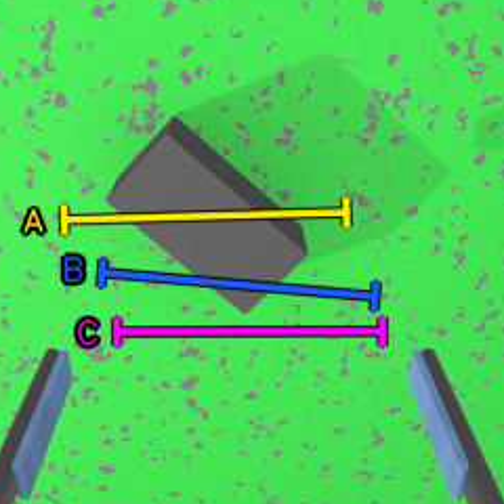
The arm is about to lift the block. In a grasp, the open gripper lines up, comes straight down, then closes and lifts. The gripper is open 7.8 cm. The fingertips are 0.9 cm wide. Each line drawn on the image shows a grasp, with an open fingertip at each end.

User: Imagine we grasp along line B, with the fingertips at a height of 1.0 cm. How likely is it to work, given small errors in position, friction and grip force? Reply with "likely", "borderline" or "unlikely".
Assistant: unlikely
